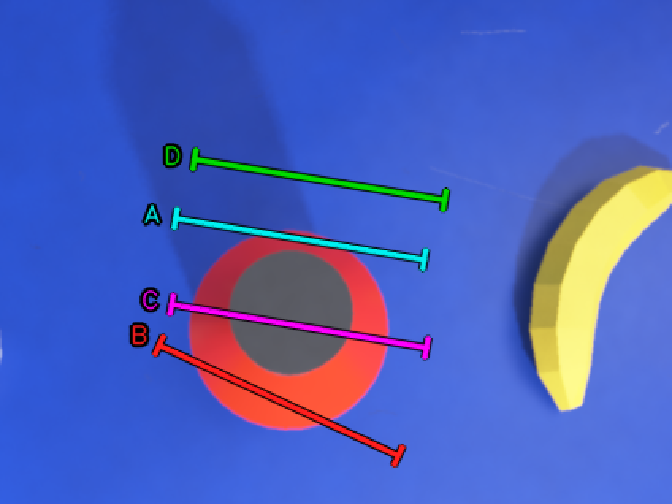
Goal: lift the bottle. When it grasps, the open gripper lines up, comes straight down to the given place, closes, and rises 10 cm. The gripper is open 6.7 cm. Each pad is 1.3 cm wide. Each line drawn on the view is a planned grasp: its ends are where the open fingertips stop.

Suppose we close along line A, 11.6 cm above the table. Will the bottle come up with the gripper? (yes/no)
no
